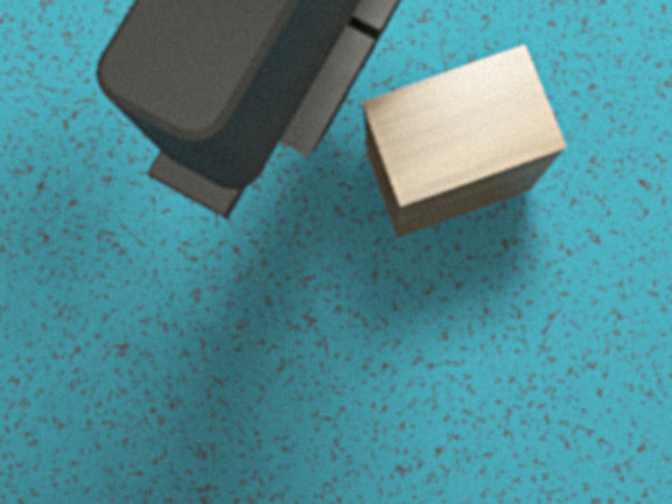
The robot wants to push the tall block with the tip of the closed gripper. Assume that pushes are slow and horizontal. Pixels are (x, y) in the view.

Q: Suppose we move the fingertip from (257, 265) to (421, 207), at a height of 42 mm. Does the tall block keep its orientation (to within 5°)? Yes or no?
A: No

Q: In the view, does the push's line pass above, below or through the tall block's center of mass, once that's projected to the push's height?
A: Below it

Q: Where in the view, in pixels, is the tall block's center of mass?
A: (455, 150)

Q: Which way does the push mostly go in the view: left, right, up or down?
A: right
